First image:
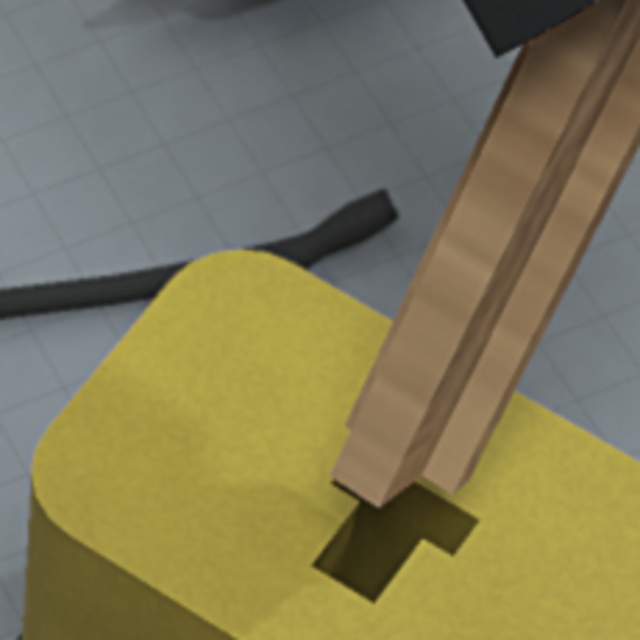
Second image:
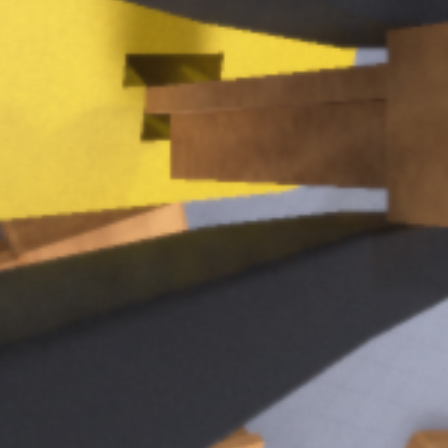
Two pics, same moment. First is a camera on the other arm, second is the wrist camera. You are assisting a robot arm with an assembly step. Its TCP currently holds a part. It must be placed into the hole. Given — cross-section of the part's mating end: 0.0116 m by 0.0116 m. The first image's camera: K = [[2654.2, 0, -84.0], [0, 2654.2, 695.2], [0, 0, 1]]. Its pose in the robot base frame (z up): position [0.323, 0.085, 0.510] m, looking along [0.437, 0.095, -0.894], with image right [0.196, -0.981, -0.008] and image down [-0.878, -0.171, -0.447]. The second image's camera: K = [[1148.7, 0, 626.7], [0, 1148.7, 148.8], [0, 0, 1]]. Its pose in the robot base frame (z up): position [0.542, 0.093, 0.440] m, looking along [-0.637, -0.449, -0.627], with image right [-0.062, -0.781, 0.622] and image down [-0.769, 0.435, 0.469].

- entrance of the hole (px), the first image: (380, 533)
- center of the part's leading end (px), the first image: (384, 469)
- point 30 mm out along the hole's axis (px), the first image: (435, 349)
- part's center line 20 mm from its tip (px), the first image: (475, 281)
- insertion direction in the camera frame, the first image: [0.01, 0.45, 0.89]
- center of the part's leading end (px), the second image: (190, 134)
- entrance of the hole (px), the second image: (170, 97)
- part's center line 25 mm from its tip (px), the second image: (277, 132)
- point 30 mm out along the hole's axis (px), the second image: (263, 207)
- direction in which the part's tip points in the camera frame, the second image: [-0.68, 0.00, 0.74]
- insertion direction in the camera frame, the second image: [-0.62, -0.47, 0.63]
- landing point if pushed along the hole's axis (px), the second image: (161, 99)
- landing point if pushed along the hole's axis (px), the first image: (367, 528)
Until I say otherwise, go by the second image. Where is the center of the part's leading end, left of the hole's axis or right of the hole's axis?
left
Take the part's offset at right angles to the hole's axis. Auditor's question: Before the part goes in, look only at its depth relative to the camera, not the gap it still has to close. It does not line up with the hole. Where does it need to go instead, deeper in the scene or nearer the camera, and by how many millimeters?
Deeper in the scene, 0.7 mm
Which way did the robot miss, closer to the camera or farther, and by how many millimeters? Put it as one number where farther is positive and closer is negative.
-0.7 mm
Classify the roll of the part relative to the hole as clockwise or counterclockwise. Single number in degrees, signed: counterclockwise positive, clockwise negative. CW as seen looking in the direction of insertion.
-4
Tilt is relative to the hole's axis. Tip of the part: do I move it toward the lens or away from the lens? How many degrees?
Toward the lens, 22°
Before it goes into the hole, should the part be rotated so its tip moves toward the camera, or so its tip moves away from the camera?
It should be rotated so its tip moves toward the camera.
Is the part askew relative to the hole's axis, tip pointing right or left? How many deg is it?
18° left
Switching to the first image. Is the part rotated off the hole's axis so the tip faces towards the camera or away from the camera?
towards
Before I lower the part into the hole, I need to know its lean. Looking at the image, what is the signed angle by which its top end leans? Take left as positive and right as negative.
-8°
